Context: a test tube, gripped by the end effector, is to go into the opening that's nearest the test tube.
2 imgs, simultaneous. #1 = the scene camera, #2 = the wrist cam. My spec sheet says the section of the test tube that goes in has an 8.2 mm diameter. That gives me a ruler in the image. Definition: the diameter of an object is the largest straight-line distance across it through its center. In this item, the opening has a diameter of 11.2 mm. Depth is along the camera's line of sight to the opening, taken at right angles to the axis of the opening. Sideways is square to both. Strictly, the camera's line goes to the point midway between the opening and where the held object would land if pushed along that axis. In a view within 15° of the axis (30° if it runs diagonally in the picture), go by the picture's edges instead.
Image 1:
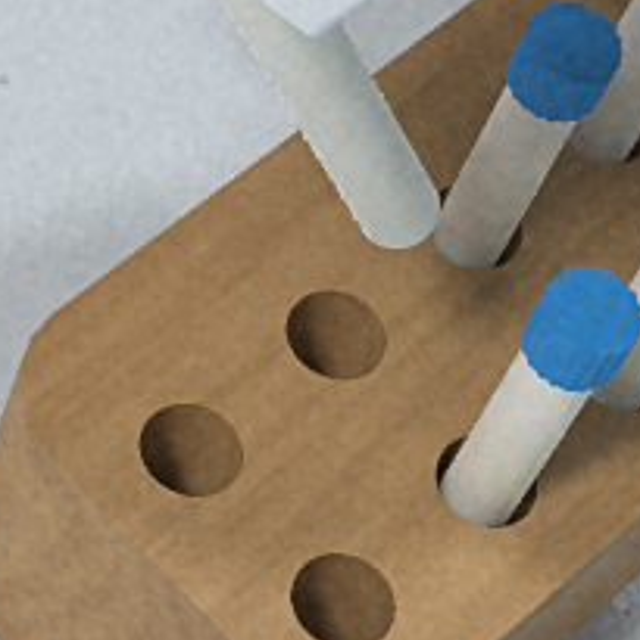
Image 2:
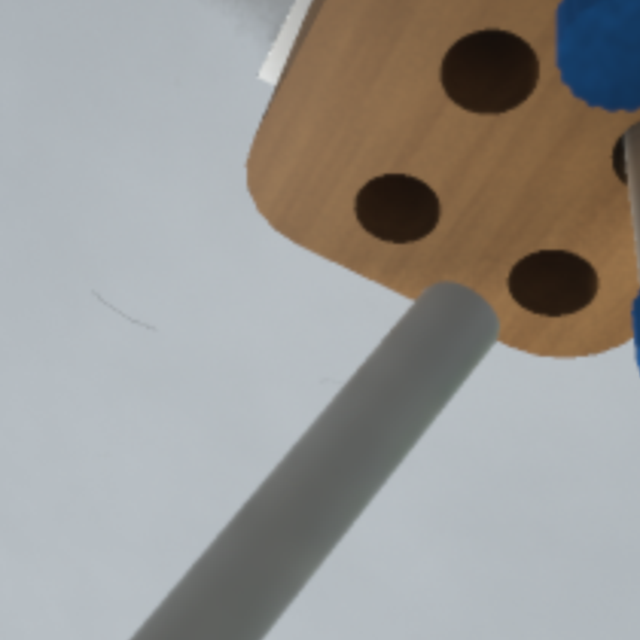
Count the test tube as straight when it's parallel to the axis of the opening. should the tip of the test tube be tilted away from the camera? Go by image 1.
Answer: no
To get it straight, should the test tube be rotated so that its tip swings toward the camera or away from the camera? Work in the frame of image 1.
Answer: Toward the camera
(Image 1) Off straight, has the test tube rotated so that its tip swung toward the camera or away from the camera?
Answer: Away from the camera
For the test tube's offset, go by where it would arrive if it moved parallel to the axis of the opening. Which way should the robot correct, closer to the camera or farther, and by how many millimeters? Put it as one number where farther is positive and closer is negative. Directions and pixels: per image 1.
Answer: +7 mm
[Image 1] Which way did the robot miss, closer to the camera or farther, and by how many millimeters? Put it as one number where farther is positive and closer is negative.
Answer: -7 mm
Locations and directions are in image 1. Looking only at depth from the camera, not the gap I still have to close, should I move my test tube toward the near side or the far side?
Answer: Toward the far side.
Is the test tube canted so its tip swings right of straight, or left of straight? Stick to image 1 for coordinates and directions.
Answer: Right
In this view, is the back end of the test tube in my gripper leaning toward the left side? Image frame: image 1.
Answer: Yes
